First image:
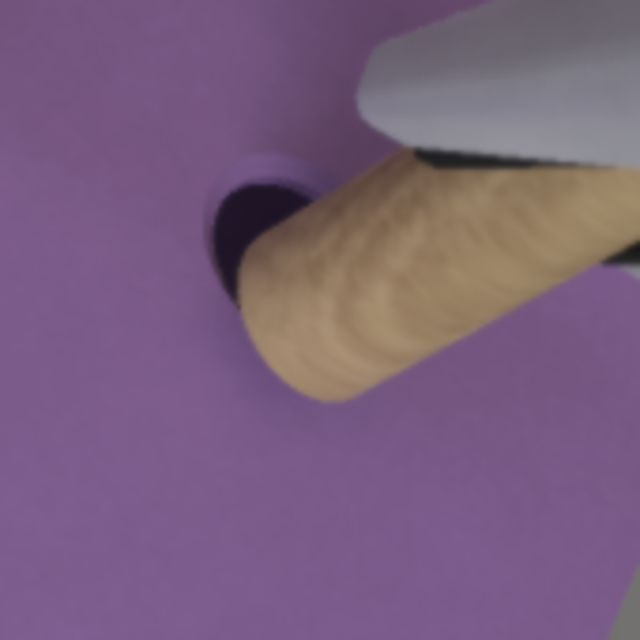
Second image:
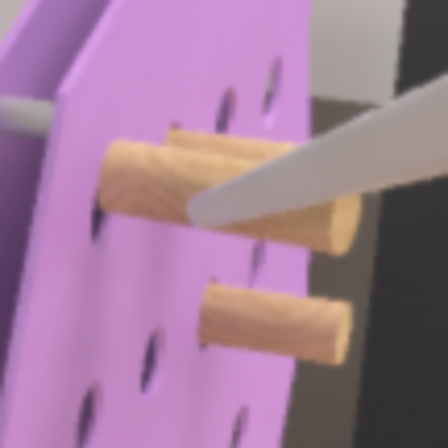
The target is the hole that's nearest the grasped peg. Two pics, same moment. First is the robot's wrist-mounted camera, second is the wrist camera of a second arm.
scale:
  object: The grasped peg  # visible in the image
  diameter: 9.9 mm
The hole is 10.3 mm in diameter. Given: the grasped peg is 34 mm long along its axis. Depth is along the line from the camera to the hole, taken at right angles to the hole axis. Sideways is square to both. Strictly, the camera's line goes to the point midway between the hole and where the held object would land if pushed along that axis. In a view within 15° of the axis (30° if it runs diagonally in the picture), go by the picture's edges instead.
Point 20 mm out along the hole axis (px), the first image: (511, 66)
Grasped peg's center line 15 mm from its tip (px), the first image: (505, 200)
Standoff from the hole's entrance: 1.0 mm
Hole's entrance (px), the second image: (105, 207)
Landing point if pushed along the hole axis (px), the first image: (301, 322)
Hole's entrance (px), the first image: (302, 252)
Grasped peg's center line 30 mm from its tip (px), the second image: (318, 211)
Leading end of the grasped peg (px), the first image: (310, 314)
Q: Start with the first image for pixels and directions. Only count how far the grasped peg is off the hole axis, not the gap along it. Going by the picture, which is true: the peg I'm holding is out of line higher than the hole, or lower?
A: lower
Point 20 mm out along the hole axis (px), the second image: (247, 226)
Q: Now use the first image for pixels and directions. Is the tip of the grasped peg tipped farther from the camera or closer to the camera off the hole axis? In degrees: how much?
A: Closer, 5°
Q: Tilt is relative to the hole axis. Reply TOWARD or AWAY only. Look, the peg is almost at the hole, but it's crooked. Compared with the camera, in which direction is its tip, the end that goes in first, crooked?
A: TOWARD
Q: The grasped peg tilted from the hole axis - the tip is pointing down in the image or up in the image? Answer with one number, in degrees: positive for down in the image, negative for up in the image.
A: -8
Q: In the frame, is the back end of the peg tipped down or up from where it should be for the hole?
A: down
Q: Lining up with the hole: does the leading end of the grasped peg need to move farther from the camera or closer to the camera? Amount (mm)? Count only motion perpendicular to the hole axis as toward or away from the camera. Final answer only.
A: Farther, 3.5 mm
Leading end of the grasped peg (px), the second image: (114, 176)
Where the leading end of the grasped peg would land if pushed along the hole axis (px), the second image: (107, 175)
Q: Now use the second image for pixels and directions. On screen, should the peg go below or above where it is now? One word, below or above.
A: below
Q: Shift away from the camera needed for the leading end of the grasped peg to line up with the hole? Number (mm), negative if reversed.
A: 1.3
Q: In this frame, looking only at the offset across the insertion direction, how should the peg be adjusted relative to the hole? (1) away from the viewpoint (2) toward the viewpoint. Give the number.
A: 1
